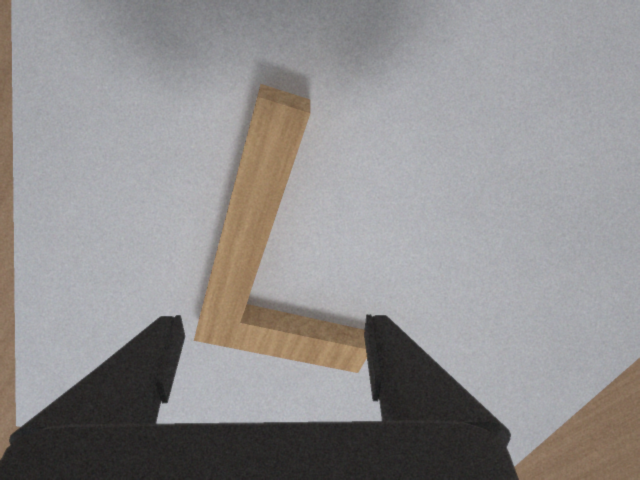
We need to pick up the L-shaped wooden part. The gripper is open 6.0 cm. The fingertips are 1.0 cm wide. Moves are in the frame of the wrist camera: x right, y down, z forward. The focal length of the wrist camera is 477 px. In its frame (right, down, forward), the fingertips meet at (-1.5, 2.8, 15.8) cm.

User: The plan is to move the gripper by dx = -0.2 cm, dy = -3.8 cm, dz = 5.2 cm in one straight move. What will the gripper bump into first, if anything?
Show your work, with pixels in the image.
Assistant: Path of the gripper's tip: (274, 324) to (282, 216)
Height above the table: 9.1 cm to 2.6 cm
Nothing is in the way.
Answer: Nothing

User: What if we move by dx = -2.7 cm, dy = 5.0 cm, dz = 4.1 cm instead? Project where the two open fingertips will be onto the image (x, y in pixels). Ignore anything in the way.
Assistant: (146, 426) and (290, 425)

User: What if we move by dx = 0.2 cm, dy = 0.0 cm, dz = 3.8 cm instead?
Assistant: (214, 308) and (361, 308)

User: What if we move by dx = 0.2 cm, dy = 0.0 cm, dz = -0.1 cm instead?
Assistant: (188, 325) and (370, 325)

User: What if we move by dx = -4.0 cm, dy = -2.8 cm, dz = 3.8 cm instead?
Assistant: (111, 240) and (258, 240)

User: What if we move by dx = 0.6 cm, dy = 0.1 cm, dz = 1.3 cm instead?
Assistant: (210, 320) and (377, 319)

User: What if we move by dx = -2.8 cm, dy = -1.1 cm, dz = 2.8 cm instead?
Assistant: (132, 285) and (286, 284)
